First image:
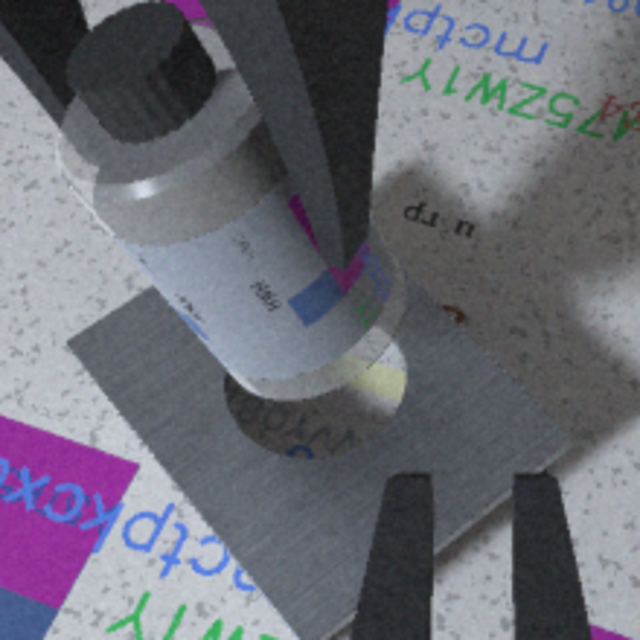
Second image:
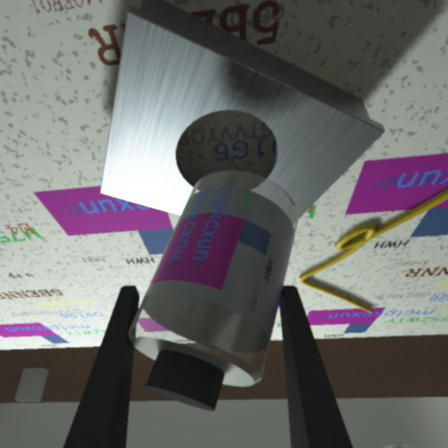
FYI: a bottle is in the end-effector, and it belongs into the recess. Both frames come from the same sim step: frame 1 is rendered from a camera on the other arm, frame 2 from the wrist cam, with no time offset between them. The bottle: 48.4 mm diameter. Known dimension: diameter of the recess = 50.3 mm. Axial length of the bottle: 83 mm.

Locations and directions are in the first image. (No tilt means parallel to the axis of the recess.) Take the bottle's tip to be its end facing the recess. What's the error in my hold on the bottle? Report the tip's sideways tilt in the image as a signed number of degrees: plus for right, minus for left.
14°

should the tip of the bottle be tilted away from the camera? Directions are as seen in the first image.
yes

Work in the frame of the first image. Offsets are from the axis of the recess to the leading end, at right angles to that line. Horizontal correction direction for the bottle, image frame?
left

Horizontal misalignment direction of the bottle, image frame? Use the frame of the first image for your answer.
right

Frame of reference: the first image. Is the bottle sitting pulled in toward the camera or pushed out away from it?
Pulled in toward the camera, 5.3 mm.

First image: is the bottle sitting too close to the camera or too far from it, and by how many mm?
too close to the camera, 5.3 mm

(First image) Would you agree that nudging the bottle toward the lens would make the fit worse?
Yes
